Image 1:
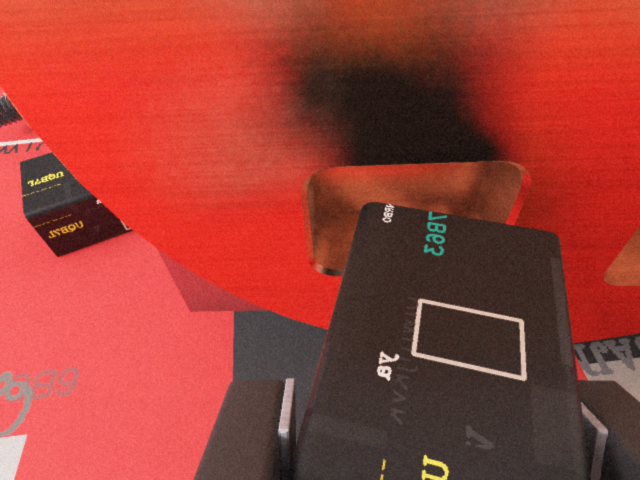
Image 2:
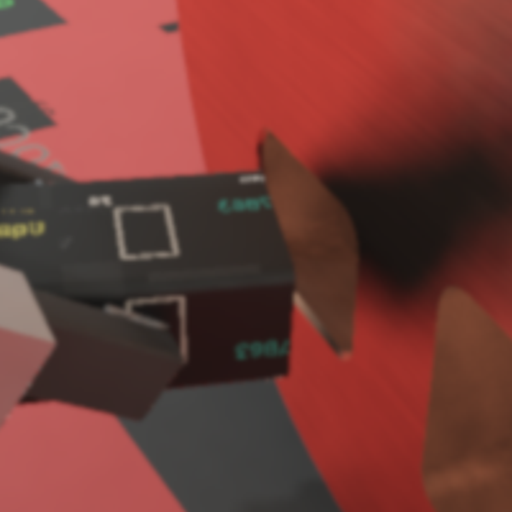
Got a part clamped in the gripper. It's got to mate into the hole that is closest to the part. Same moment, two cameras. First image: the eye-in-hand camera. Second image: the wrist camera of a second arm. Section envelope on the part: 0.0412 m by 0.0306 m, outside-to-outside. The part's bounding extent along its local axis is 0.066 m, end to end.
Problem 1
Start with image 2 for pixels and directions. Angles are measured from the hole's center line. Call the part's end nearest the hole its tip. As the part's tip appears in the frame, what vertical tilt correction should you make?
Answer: Tip tilted up

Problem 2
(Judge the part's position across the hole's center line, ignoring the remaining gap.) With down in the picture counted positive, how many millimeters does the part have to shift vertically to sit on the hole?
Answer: -4.7 mm

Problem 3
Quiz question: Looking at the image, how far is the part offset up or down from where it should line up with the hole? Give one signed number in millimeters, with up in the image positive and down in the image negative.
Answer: -4.7 mm

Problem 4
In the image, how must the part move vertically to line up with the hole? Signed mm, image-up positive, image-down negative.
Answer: +4.7 mm

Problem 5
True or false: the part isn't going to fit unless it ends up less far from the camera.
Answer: False

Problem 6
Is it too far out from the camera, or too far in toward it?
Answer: Too far in toward the camera, 5.4 mm.

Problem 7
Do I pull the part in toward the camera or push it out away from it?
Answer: Push it out away from the camera, 5.4 mm.

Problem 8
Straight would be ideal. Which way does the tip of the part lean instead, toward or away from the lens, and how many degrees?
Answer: Toward the lens, 10°

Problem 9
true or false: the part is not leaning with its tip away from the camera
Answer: true
